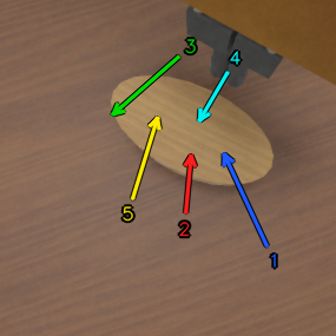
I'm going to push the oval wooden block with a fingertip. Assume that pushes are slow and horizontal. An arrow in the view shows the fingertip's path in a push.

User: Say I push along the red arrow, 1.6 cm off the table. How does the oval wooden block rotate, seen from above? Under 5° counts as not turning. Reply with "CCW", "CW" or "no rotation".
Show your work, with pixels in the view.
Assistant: The push goes from [185, 212] to [191, 155].
In the view, it goes mostly up.
The center of mass is at [191, 133].
The push's line passes through the center of mass.
Pushing up, through the center of mass, slides it with almost no turn.
Answer: no rotation
